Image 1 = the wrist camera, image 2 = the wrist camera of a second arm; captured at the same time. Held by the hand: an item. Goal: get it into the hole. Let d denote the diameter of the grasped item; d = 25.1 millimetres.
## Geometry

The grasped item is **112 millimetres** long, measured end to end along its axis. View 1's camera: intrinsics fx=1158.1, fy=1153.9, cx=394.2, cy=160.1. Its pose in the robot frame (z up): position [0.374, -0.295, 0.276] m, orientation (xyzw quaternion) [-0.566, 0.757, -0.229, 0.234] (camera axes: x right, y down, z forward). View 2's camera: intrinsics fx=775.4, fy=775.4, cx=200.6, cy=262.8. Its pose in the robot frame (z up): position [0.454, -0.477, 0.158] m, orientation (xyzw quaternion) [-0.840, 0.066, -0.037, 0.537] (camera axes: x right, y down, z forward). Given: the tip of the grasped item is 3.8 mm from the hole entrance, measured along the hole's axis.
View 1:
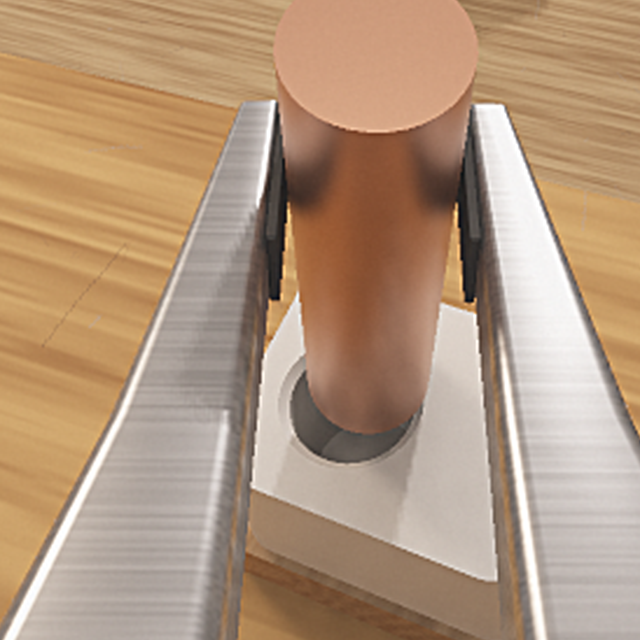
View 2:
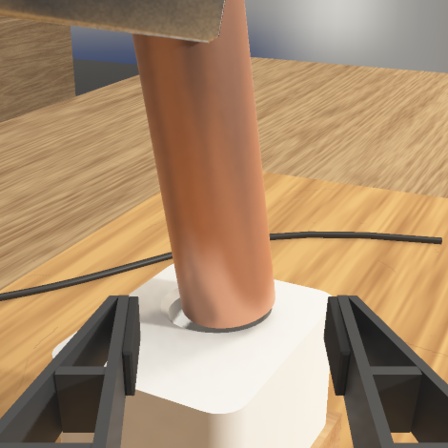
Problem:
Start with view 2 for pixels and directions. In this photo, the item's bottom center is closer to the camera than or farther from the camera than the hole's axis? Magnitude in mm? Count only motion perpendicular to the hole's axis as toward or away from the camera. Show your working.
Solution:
View 2: bottom at (228, 299), hole at (216, 304)
View 1: bottom at (368, 374), hole at (350, 399)
Let g be the gap along the axis, d the offset away from view 2's camera, and s the offset to the right in view 2
s ≈ 3.2 mm
In view 2 it looks 1.3 mm out along the axis: 0.88 g + 0.47 d = 1.3
In view 1 it looks 4.9 mm across the axis (right is positive): -0.98 d + 0.19 s = 4.9
Solving: g = 3.8 mm, d = -4.4 mm
Answer: 4.4 mm closer
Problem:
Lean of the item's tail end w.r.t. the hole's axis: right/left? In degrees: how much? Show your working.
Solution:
Bottom at (228, 299)
50 mm back along its center line: (202, 122)
If it were straight, that would be at (229, 113)
The difference has a component of 26.8 px left
At about 4.25 px/mm, that's 26.8 / 4.25 = 6.3 mm
Its tail end leans asin(6.3 / 50) = 7° that way, so its bottom points right
Answer: 7° left
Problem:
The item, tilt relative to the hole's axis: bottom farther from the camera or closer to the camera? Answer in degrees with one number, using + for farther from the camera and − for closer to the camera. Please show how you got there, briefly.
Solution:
If it were straight, the item would be seen about 62° from end-on
It's seen about 56° from end-on
Its tail end leans 62 - 56 = 6° closer to the camera, so its bottom points farther from the camera
Answer: 6
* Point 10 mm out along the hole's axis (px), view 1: (344, 376)
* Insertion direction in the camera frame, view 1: [0.09, 0.61, 0.79]
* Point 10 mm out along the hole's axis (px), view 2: (216, 271)
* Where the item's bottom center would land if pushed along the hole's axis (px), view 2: (228, 312)
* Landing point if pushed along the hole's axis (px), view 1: (370, 382)
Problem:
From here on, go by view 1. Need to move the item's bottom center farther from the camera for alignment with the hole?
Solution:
No
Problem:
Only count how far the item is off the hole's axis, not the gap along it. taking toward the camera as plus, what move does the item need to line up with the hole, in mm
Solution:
+2.5 mm
